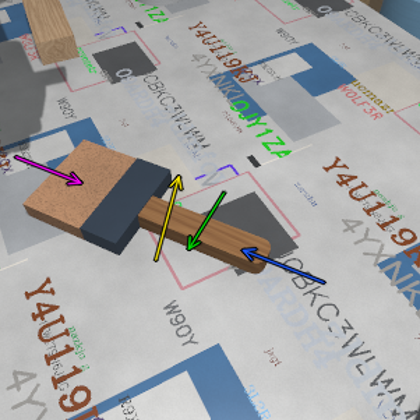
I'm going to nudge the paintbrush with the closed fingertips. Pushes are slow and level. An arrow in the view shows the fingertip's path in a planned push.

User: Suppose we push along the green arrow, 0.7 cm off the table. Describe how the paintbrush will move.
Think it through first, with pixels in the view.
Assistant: The push goes from (224, 192) to (188, 248).
In the view, it goes mostly down.
The center of mass is at (130, 205).
The push's line passes right of the center of mass.
Pushing down, right of the center of mass, turns it clockwise.
Answer: It slides, and turns clockwise by about 25° (seen from above).
